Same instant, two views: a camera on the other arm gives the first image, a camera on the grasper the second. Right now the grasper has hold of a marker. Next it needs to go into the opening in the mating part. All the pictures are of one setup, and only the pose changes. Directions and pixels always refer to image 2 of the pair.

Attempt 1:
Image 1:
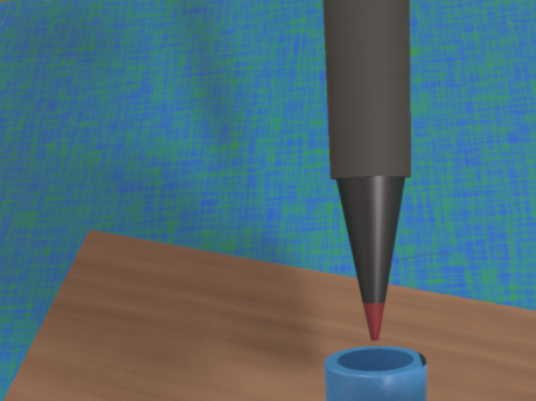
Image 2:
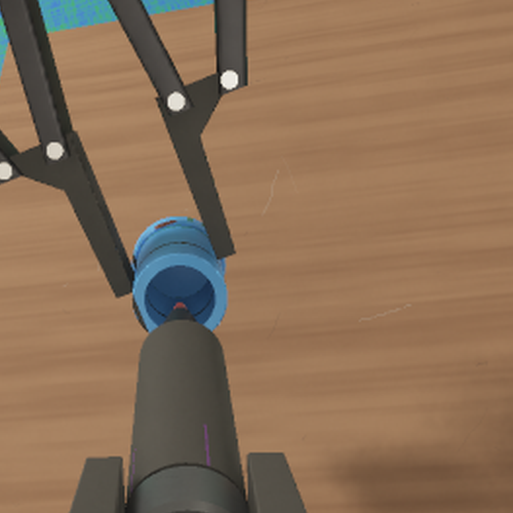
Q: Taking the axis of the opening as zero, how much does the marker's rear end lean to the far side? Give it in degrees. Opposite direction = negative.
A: 0.0

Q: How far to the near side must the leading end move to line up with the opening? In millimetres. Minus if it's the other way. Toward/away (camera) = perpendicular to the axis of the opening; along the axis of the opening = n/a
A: 0.0
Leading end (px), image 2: (180, 305)

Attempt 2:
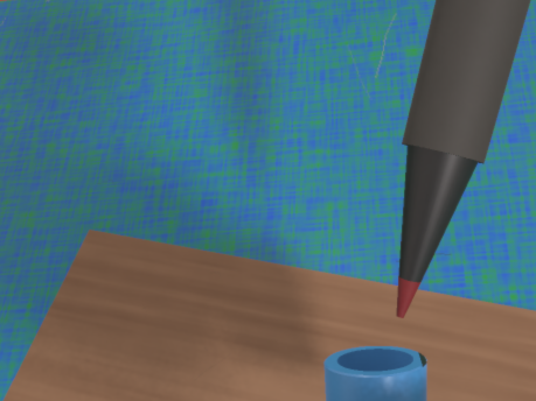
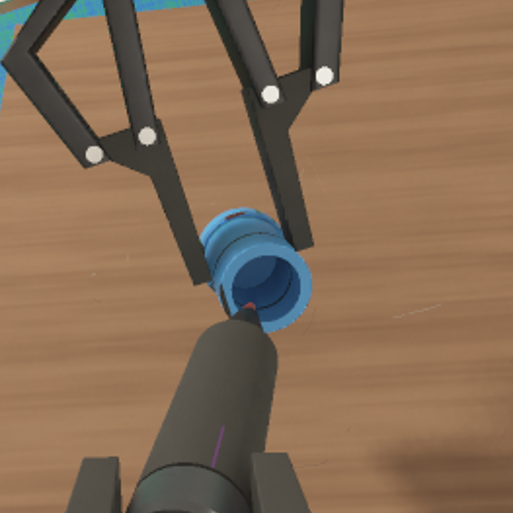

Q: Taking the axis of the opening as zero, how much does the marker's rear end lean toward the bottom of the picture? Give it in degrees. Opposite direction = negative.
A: 0.2

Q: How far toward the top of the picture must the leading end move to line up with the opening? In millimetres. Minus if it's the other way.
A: 1.0
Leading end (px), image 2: (250, 305)

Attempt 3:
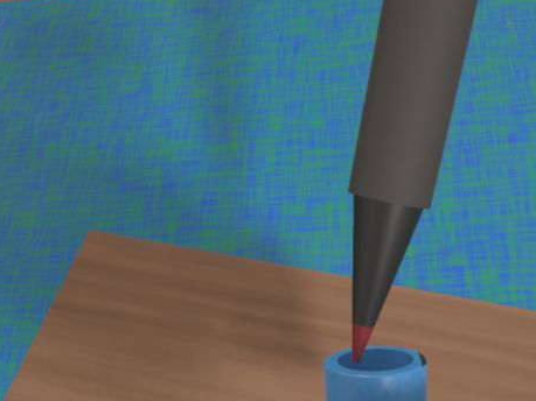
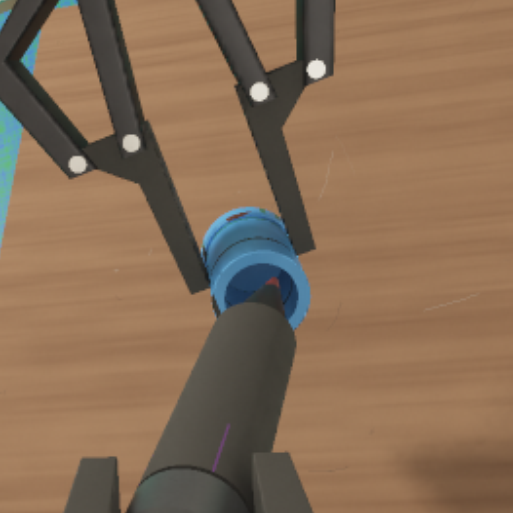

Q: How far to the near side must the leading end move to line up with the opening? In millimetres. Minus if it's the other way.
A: -4.0
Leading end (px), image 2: (274, 280)
